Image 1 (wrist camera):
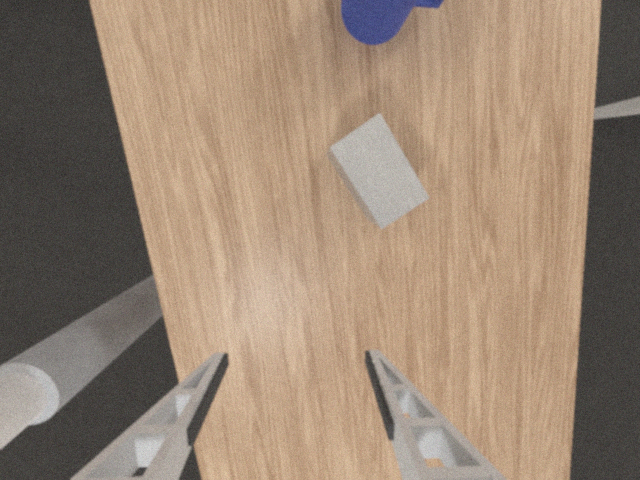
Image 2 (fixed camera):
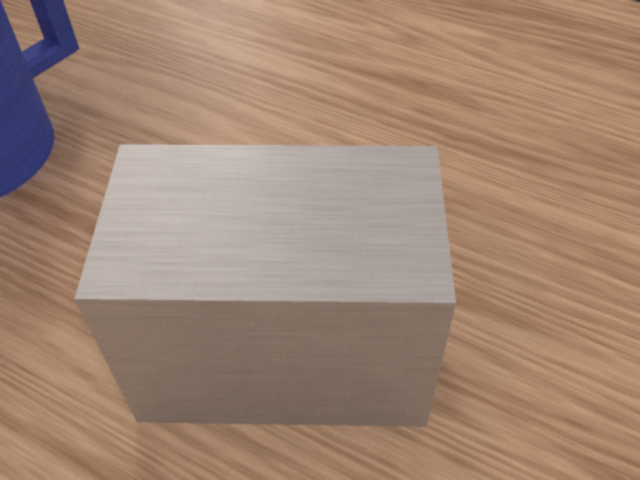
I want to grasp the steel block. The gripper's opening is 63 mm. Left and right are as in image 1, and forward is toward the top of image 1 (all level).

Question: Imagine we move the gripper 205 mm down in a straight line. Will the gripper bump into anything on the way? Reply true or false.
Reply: false
